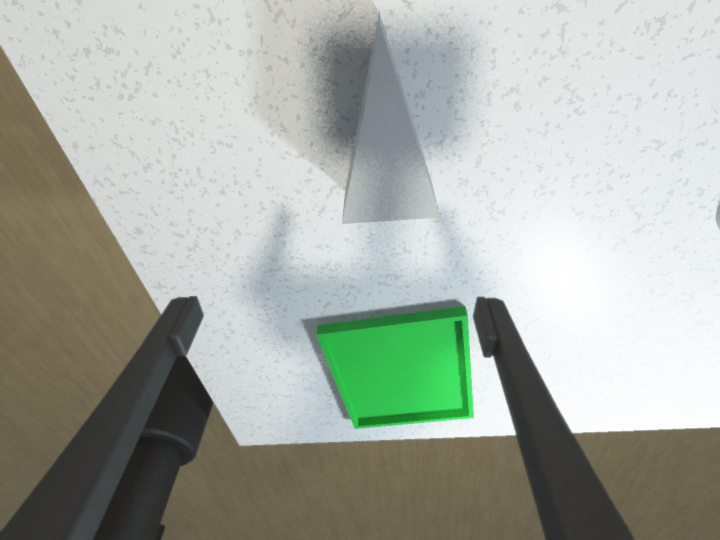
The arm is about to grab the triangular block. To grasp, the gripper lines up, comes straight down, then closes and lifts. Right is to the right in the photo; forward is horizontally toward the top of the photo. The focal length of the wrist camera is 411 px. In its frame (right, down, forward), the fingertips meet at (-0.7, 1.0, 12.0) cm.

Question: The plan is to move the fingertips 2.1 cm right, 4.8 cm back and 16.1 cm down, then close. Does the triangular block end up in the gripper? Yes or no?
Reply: Yes

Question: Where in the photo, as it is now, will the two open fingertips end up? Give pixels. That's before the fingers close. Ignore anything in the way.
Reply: (326, 189) and (446, 188)
